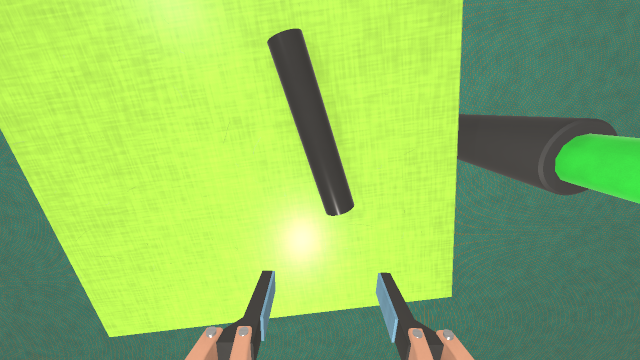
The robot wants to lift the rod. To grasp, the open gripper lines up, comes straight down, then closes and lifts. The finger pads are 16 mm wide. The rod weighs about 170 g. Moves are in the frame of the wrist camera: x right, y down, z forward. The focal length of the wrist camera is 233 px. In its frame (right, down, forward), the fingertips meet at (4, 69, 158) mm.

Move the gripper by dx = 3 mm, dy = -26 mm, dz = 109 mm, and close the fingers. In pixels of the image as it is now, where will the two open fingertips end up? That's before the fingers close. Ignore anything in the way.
(296, 217) and (356, 218)

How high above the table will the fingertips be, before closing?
32 mm

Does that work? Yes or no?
No

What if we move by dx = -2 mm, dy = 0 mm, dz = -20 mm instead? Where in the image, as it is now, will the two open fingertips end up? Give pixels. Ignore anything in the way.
(265, 295) and (381, 297)

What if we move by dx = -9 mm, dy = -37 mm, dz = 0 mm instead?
(262, 226) and (364, 229)

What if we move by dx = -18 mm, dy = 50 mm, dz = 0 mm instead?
(248, 354) and (350, 355)

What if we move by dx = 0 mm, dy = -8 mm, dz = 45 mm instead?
(285, 249) and (364, 250)

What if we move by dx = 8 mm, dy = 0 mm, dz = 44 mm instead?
(294, 258) and (373, 260)

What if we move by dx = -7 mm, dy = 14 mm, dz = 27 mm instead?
(273, 283) and (359, 285)

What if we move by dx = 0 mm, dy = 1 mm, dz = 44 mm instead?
(285, 259) and (364, 261)
